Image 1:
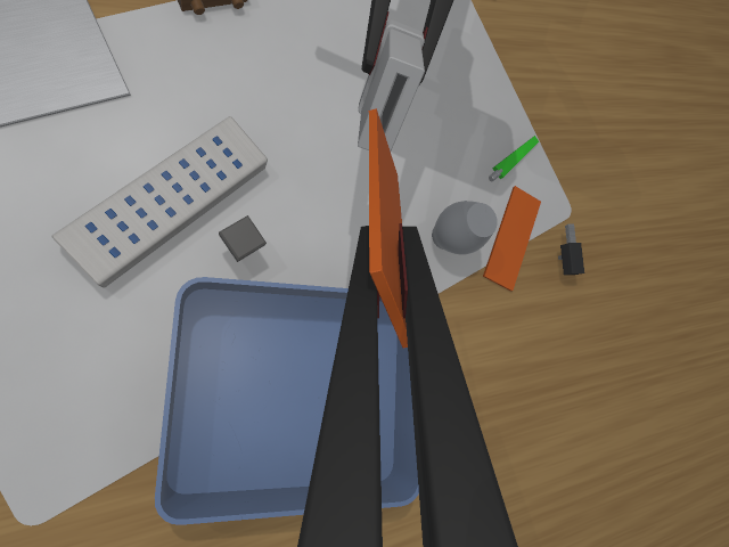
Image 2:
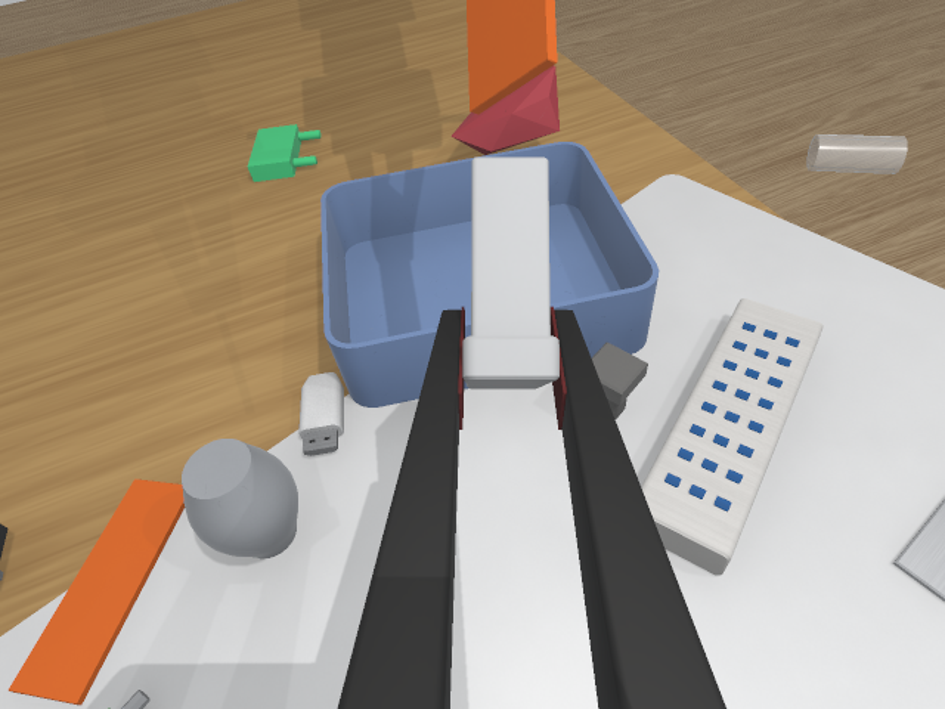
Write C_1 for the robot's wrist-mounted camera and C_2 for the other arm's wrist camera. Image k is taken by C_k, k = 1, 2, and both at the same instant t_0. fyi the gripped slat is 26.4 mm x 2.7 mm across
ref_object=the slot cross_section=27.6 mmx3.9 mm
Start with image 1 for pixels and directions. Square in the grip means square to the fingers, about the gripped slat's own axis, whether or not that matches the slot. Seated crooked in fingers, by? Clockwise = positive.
-18°
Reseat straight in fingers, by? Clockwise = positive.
+18°
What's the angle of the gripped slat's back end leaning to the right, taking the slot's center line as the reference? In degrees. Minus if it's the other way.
2
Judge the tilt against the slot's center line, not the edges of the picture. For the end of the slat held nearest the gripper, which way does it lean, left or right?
right
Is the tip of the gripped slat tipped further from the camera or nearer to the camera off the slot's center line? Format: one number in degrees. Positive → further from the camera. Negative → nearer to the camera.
1
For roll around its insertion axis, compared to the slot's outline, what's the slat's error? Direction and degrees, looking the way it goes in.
Counterclockwise 37°
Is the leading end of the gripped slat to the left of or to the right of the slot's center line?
left
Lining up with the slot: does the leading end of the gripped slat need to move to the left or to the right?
right
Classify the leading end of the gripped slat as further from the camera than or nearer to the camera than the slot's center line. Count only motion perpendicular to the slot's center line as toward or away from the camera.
further
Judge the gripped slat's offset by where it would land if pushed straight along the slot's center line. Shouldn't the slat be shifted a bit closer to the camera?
Yes
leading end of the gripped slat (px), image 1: [384, 144]
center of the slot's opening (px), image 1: [389, 110]
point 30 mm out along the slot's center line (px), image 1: [388, 149]
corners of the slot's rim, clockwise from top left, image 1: [397, 74], [407, 78], [381, 143], [372, 140]
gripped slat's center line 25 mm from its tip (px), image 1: [386, 182]
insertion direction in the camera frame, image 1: [0.03, -0.69, 0.72]
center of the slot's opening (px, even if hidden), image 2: [505, 194]
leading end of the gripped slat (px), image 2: [510, 89]
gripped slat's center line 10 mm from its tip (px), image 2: [508, 45]
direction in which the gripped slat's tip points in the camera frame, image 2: [0.03, 1.00, -0.07]
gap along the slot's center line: 24.3 mm
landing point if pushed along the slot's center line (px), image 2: [510, 197]
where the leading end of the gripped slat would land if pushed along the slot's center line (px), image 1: [384, 113]
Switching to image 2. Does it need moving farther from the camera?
No.
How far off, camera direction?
1.7 mm too far from the camera.
